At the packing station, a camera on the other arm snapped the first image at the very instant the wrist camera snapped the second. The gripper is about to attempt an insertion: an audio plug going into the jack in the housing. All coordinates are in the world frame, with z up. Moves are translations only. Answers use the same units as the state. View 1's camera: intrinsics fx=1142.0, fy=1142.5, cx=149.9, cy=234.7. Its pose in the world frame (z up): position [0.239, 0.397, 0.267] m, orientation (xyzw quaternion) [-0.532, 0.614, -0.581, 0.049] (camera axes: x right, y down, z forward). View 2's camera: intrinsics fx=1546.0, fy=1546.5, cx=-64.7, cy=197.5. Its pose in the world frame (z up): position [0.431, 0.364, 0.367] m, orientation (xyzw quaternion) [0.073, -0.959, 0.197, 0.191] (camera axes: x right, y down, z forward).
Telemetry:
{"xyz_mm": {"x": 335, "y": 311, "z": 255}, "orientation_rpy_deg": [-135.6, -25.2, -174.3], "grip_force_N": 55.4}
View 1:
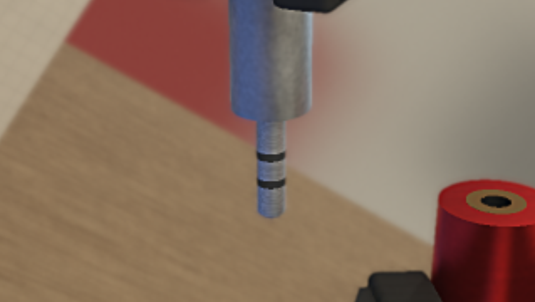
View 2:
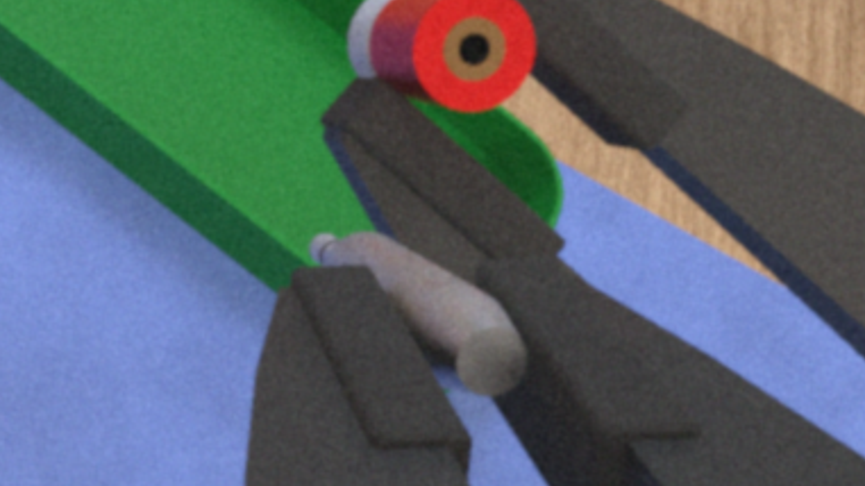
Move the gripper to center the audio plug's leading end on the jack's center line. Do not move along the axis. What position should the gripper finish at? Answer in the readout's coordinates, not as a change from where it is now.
{"x": 325, "y": 290, "z": 271}
